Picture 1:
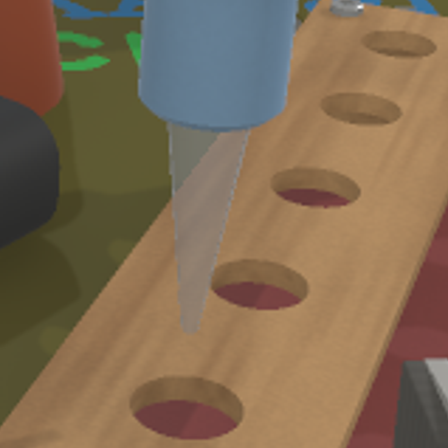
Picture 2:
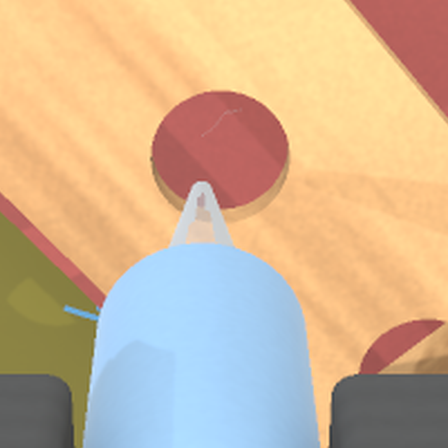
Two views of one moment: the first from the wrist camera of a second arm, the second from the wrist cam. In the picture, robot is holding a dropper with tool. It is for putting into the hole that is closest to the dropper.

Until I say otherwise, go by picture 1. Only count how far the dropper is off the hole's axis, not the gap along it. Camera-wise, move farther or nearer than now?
Nearer
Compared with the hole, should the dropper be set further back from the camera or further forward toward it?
Further forward
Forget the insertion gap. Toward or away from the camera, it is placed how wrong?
Too far away from the camera
